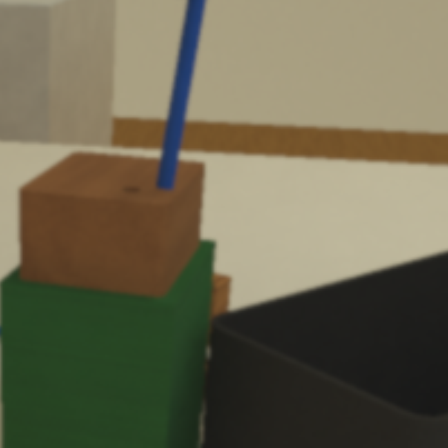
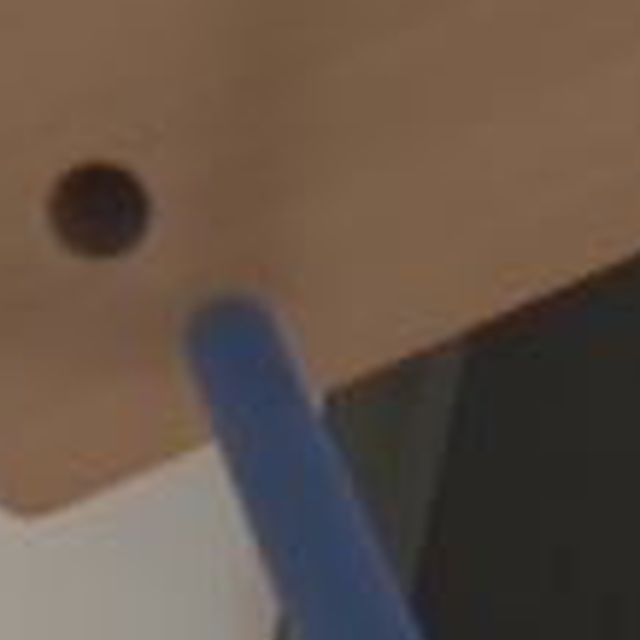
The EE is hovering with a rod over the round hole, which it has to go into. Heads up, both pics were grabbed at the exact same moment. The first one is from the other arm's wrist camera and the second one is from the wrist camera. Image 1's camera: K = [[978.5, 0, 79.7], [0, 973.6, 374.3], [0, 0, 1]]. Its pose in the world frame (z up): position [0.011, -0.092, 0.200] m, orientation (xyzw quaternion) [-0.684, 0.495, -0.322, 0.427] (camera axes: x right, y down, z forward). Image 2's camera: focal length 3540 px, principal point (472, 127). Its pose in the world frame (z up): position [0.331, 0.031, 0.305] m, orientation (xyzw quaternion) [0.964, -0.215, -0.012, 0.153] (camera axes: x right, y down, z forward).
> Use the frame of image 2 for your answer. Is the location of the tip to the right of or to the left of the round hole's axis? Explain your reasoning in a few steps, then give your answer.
Tip at (229, 341), round hole at (99, 211)
Gap along the axis ≈ 0.6 mm
Pushed straight in, it lands at (229, 337)
Its miss has a component of 144.0 px to the right
Scale that way ≈ 18.55 px/mm
Offset = 144.0 / 18.55 = 7.8 mm
=> Right
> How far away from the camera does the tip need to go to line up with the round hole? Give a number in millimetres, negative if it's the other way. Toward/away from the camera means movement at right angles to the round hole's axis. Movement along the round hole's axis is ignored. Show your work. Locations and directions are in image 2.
Image 2: tip at (229, 341), round hole at (99, 211)
Image 1: tip at (164, 188), round hole at (131, 189)
Let g be the gap along the axis, d the offset away from image 2's camera, and s the offset to the right in image 2
s ≈ 7.8 mm
In image 2 it looks 5.8 mm out along the axis: 0.33 g + 0.94 d - 0.06 s = 5.8
In image 1 it looks 0.8 mm out along the axis: 0.97 g - 0.18 d + 0.17 s = 0.8
Solving: g = 0.7 mm, d = 6.4 mm
=> -6.4
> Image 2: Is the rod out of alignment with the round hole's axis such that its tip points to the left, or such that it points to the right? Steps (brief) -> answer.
Tip at (229, 341)
30 mm back along its center line: (328, 575)
If it were straight, that would be at (215, 574)
The difference has a component of 112.9 px to the right
At about 21.6 px/mm, that's 112.9 / 21.6 = 5.2 mm
Its back end leans asin(5.2 / 30) = 10° that way, so its tip points to the left
=> Left
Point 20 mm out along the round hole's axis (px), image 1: (133, 122)
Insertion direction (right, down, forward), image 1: [-0.02, 0.90, 0.43]
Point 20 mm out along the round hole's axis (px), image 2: (75, 344)
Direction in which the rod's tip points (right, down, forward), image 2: [-0.22, -0.31, 0.93]
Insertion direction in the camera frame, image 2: [-0.04, -0.30, 0.95]
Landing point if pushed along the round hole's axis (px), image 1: (164, 190)
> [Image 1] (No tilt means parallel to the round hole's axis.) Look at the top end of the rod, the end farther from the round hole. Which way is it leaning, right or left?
Right
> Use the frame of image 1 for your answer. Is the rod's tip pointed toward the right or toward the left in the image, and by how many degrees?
Toward the left, 7°
